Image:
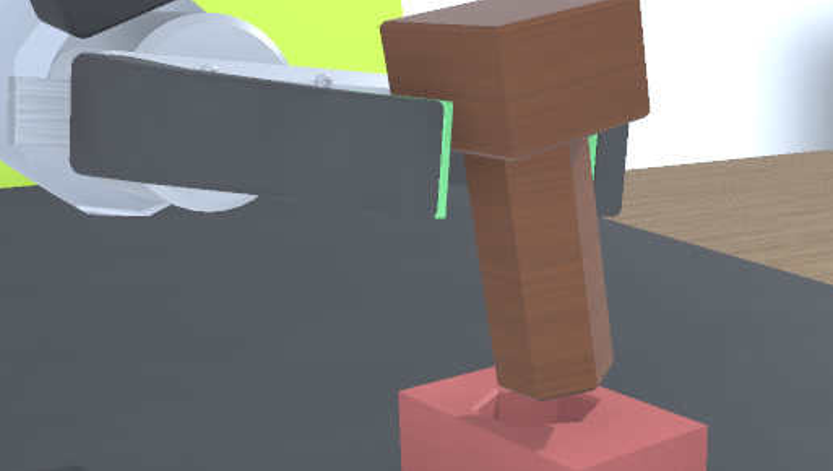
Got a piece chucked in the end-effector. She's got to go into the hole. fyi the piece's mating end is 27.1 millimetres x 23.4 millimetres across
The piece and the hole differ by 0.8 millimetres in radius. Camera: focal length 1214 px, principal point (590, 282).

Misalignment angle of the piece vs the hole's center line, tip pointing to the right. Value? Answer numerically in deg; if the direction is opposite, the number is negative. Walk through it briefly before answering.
Tip at (556, 377)
50 mm back along its center line: (528, 165)
If it were straight, that would be at (556, 158)
The difference has a component of 27.2 px to the left
At about 4.66 px/mm, that's 27.2 / 4.66 = 5.8 mm
Its upper end leans asin(5.8 / 50) = 7° that way, so its tip points to the right
Answer: +7
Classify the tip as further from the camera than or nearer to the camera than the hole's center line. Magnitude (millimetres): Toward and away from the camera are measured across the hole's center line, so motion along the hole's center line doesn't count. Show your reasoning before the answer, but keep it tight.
Tip at (556, 377), hole at (536, 403)
Gap along the axis ≈ 8.8 mm
Pushed straight in, it lands at (556, 414)
Its miss has a component of 10.3 px nearer to the camera
Scale that way ≈ 1.49 px/mm
Offset = 10.3 / 1.49 = 6.9 mm
Answer: Nearer, 6.9 mm
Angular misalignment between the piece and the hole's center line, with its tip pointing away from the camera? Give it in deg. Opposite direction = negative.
+6
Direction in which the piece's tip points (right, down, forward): [0.11, 0.93, 0.35]
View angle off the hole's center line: 70°
